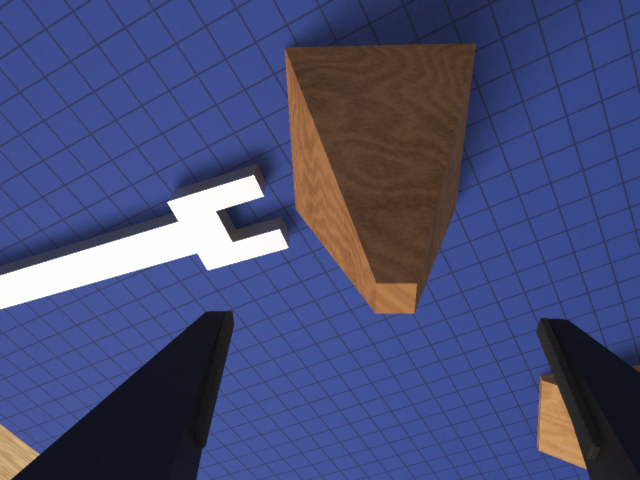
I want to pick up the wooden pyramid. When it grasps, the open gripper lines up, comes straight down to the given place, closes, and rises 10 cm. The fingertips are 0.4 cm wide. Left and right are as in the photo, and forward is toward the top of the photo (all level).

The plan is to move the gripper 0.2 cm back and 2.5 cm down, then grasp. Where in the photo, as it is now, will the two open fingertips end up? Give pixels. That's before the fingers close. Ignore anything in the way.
(252, 255) and (509, 260)

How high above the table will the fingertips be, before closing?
5.3 cm

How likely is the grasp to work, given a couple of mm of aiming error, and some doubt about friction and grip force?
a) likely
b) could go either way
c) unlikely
a

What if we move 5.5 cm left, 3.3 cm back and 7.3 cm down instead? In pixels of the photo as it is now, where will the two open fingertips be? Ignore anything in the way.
(122, 242) and (301, 246)

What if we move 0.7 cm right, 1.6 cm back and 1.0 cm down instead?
(273, 339) and (539, 346)

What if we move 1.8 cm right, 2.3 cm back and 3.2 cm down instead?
(323, 301) and (553, 306)

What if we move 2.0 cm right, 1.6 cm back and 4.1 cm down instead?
(331, 261) and (555, 266)

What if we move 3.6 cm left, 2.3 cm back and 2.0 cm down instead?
(119, 328) and (358, 334)
